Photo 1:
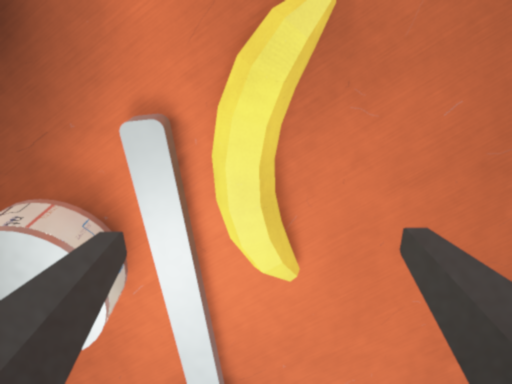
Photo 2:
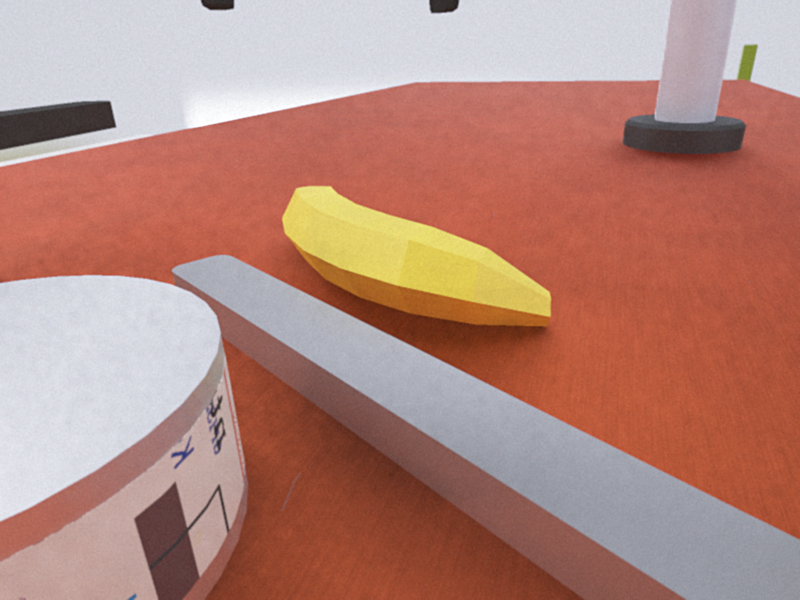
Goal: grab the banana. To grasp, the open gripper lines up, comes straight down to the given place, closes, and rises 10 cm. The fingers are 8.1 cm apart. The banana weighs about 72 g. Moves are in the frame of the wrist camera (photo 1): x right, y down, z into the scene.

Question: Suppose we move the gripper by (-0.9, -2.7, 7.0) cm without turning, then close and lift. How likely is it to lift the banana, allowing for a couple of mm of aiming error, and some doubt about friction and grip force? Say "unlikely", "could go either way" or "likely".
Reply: could go either way
